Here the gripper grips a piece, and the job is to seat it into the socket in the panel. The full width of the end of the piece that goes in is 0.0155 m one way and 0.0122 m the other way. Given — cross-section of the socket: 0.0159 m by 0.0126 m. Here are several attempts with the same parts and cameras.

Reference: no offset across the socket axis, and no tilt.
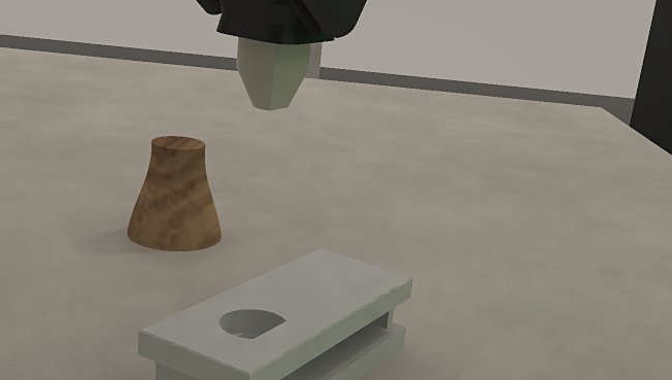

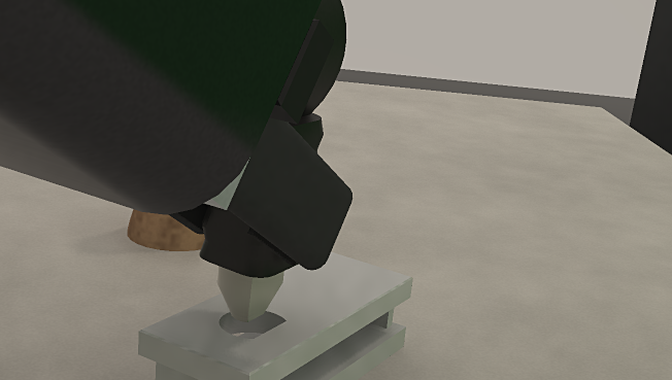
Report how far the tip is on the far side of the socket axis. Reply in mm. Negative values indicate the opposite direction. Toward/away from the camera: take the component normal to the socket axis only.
+2.3
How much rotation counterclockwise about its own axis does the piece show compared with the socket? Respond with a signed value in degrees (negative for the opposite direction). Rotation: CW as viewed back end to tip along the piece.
0
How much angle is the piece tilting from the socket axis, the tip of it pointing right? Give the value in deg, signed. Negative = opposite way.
-2
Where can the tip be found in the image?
(247, 315)
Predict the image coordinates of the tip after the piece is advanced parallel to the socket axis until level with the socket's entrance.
(247, 319)
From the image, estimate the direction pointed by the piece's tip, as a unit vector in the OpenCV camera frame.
[-0.14, 0.92, 0.35]

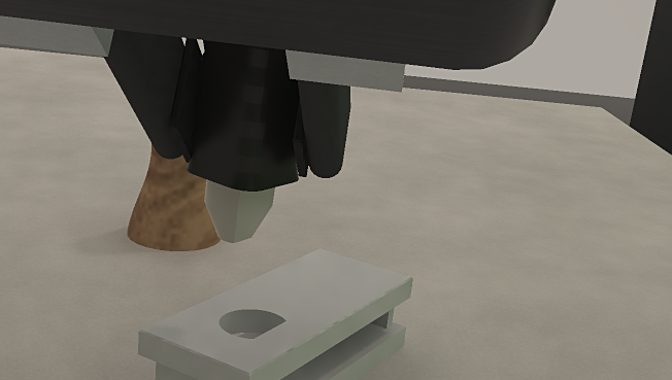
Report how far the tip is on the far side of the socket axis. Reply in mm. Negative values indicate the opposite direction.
+2.6
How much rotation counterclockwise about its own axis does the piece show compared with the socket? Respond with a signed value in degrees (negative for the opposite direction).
-1
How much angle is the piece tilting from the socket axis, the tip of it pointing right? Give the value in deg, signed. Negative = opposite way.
-3
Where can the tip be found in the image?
(235, 237)
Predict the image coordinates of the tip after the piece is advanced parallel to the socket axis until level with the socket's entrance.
(229, 317)
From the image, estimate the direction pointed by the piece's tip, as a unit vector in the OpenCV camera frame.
[-0.17, 0.93, 0.34]

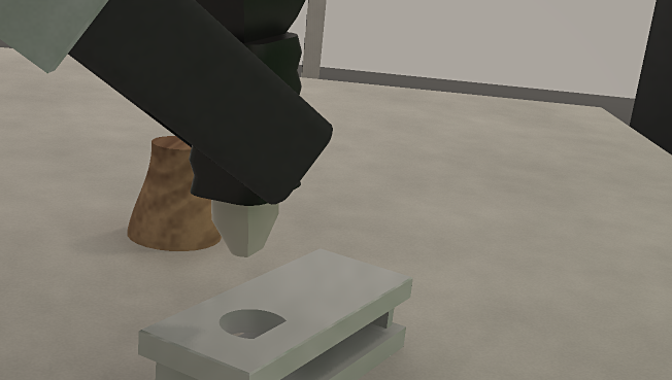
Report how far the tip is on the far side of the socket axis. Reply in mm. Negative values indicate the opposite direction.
+1.9
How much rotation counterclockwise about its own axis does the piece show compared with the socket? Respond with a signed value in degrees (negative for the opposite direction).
+4
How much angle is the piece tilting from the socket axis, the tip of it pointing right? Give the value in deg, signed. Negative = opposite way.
+5
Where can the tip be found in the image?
(247, 250)
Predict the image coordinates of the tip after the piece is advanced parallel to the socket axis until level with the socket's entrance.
(242, 319)
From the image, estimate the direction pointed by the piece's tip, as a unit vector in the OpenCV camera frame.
[-0.03, 0.93, 0.37]

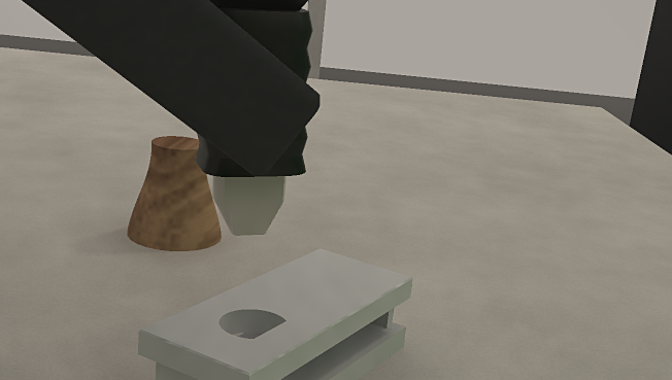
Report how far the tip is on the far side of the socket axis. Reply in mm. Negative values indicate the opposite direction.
-2.8
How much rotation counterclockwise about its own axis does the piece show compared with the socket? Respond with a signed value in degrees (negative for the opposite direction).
-40
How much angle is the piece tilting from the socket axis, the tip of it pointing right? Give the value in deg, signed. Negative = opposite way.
+2
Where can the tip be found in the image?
(248, 231)
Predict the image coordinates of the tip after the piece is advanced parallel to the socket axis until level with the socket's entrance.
(241, 328)
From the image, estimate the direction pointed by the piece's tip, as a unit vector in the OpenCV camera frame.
[-0.06, 0.95, 0.32]

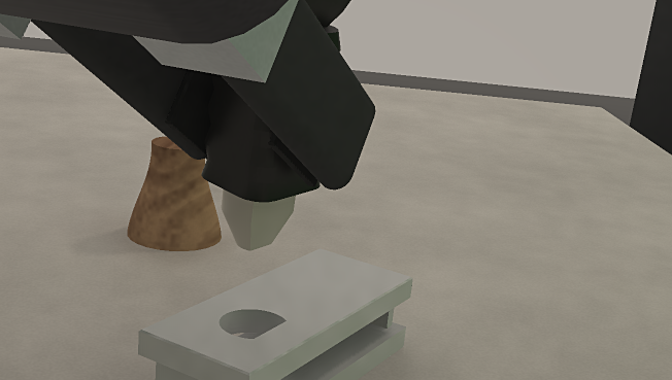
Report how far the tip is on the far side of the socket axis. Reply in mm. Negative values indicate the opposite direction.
-6.0
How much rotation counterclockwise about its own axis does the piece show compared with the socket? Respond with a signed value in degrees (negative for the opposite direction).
-9
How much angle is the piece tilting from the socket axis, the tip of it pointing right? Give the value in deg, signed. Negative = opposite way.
-2
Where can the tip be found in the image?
(253, 243)
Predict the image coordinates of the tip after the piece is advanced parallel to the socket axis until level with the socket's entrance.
(246, 334)
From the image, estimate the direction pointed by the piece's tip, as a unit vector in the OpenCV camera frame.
[-0.16, 0.90, 0.42]

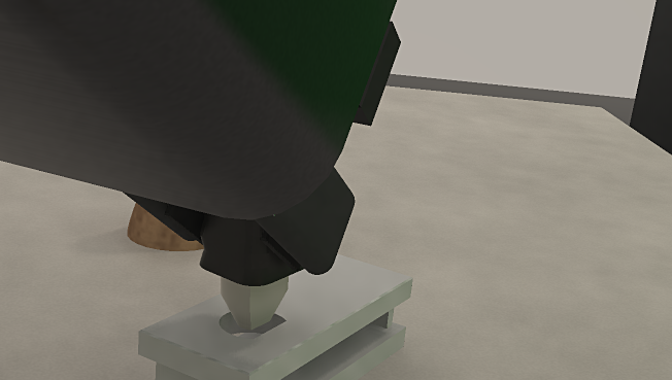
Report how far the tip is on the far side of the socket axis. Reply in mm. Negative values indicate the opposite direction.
-0.1
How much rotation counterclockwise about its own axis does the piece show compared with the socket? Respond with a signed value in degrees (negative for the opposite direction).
-6
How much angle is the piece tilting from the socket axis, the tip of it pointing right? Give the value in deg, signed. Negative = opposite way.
+2
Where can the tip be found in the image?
(253, 322)
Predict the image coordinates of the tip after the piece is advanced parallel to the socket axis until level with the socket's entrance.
(253, 323)
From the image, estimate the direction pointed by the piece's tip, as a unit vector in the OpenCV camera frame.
[-0.08, 0.92, 0.38]

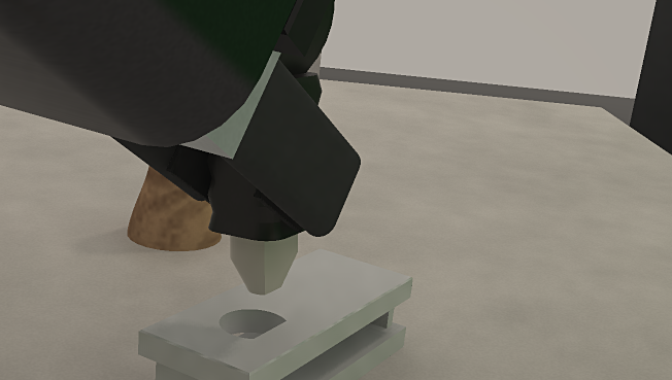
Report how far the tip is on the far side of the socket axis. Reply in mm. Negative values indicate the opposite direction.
-2.0
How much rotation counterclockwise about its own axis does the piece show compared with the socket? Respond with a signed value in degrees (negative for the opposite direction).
0
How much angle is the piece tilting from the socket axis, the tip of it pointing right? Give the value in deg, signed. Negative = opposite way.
+4
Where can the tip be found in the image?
(265, 289)
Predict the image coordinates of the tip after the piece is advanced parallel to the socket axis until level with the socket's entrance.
(261, 328)
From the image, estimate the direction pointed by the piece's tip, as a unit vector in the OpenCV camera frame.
[-0.03, 0.96, 0.29]
